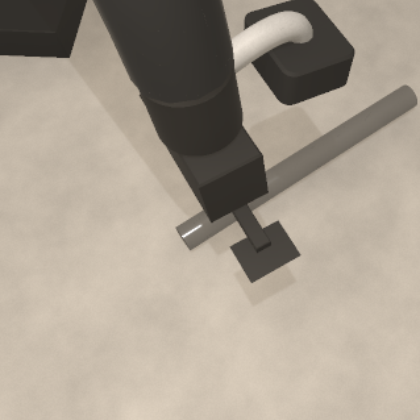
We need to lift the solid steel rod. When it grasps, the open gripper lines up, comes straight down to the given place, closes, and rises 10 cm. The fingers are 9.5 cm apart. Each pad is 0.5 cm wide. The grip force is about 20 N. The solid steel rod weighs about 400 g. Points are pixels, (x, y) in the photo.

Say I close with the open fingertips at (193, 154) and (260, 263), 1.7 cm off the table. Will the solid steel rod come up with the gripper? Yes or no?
No
